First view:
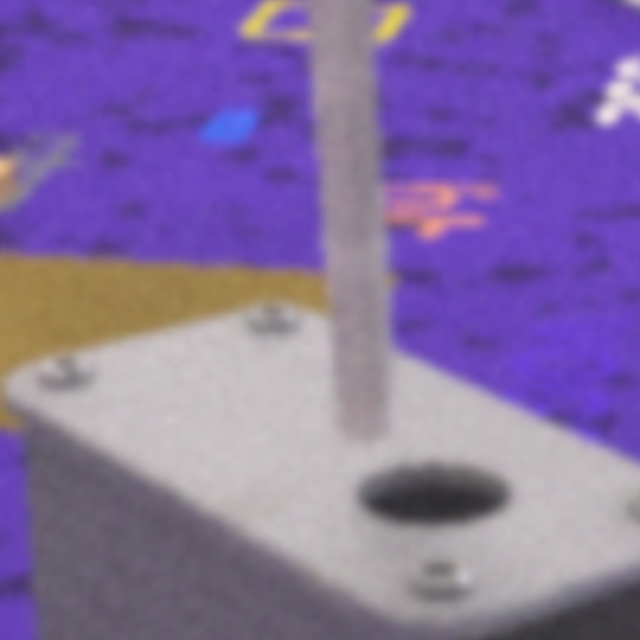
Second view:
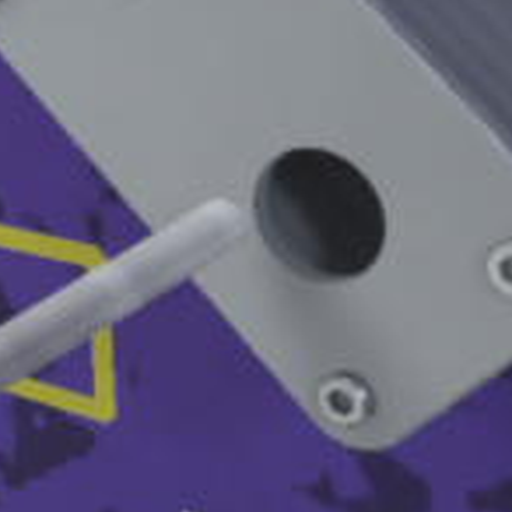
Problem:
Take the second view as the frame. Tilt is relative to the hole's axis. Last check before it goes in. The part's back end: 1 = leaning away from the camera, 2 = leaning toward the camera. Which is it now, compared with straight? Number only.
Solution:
1
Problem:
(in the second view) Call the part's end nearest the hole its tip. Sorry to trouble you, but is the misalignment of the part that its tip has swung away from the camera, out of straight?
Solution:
No
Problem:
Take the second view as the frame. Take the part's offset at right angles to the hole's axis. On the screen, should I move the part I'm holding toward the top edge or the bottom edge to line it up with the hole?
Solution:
bottom
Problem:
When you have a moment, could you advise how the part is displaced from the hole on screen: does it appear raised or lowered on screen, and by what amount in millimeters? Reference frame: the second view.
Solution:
Raised, 3.1 mm
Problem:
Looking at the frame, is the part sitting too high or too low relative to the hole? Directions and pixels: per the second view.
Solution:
Too high
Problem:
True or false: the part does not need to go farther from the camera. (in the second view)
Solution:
True
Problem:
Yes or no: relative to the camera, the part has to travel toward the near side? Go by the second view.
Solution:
Yes
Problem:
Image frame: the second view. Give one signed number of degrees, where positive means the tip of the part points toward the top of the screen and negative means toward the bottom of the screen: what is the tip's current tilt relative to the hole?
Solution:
3
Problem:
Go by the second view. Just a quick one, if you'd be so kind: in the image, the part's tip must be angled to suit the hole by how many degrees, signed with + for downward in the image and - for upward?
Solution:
+3°
